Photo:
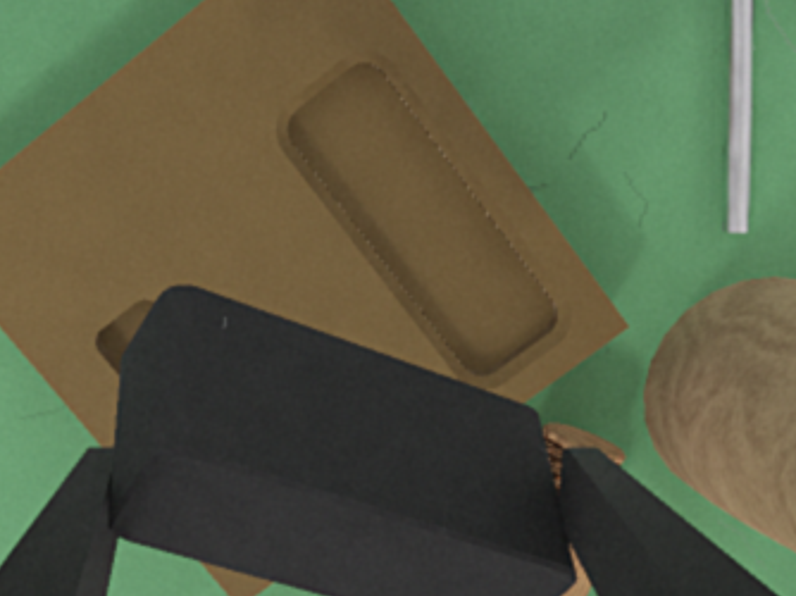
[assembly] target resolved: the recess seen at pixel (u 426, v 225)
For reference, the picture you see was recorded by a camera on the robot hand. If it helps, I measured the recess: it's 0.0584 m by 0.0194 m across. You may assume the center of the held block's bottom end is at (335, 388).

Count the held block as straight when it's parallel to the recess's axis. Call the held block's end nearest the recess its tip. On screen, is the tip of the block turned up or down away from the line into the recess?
up
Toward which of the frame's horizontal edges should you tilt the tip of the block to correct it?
Toward the bottom edge
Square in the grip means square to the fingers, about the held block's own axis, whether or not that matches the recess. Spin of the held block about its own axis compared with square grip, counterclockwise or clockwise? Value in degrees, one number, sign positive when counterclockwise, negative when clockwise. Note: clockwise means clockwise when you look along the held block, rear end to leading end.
-27
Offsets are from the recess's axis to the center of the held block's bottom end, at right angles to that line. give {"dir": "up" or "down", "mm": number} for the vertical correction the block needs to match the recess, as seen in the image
{"dir": "up", "mm": 15.5}
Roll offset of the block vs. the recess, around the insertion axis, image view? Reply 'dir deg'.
ccw 25
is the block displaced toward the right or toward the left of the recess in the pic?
toward the left
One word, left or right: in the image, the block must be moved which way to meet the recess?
right
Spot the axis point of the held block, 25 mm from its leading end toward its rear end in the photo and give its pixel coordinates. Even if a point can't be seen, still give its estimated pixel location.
(348, 540)
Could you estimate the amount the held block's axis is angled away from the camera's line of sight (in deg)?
48 deg
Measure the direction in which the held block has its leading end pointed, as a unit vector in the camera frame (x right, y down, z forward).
[-0.01, -0.72, 0.70]
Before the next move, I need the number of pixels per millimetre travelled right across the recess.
5.8
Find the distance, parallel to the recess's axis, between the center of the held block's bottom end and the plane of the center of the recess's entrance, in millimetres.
Can't tell exactly from nearly end-on: about 40 to 62 mm. A side view would settle it.
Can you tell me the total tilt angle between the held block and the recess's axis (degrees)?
32 deg
